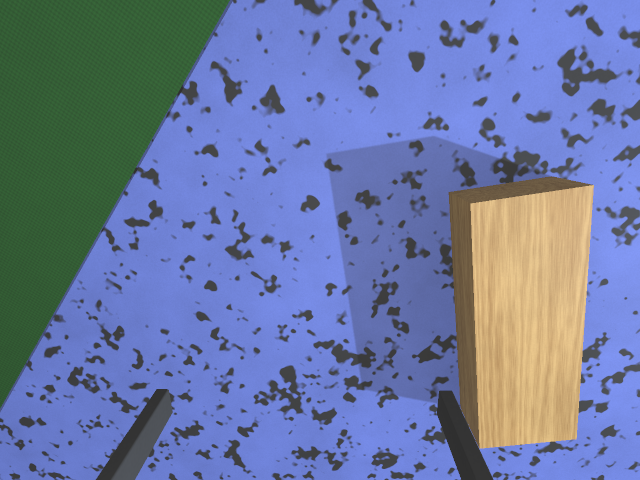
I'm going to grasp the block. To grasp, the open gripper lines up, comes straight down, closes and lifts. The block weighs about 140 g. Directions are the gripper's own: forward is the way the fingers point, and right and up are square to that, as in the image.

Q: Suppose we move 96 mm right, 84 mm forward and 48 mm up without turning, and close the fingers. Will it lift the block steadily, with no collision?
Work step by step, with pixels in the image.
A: Open fingertips: [414, 203] and [589, 201]
Their height above the table: 12 mm
Way in: clear.
The fingers overlap it by 18 mm from their tips.
Width at the pads: 55 mm
Once gripped, the pads press on it about 5° from head-on.
Weight: about 140 g
Center of mass: [514, 318], 66 mm horizontally from the middle of where it's gripped
The pads can hold that.
Answer: Yes
